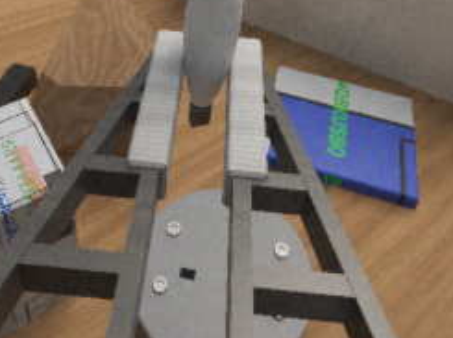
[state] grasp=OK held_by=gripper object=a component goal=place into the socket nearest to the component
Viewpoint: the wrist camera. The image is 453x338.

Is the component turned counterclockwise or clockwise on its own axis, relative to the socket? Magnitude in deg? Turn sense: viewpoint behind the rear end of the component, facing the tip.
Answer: Can't tell exactly from this view: probably between 17 deg counterclockwise and 49 deg counterclockwise. I'd look again from closer, or from another side.
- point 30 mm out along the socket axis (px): [193, 206]
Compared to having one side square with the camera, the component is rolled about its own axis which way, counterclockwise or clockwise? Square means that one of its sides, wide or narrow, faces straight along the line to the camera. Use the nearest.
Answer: counterclockwise
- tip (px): [198, 122]
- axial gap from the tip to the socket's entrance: 6.4 cm
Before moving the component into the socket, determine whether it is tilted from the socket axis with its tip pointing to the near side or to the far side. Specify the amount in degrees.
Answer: near side, 3 deg
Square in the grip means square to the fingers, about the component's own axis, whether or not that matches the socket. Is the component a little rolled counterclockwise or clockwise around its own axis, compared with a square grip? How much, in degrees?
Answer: Can't tell exactly from this view: somewhere between 4 deg counterclockwise and 36 deg counterclockwise. A closer look or another angle would help.
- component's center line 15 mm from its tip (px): [206, 62]
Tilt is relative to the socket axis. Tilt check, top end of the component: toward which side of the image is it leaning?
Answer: Right
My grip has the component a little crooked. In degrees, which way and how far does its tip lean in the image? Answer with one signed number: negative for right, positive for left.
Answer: 2°
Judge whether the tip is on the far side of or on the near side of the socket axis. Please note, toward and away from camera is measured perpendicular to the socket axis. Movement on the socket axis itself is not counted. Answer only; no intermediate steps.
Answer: near side
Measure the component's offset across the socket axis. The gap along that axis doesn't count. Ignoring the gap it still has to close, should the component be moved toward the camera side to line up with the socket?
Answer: No
